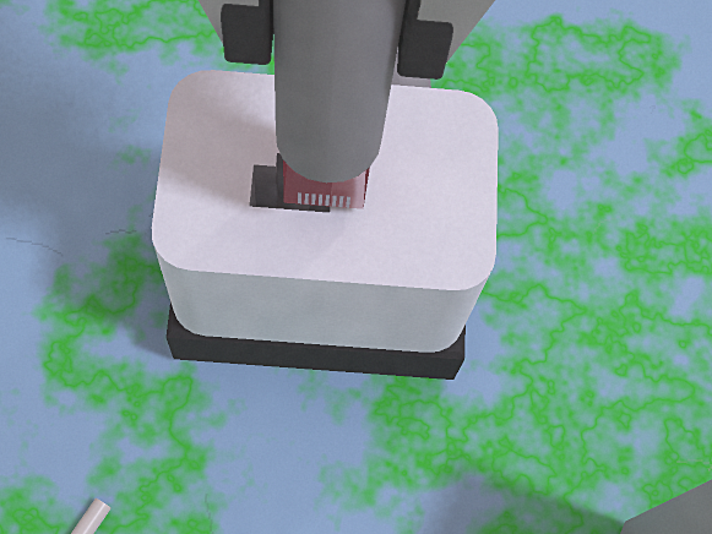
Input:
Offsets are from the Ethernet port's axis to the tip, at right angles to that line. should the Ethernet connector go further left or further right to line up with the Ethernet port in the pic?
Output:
further left
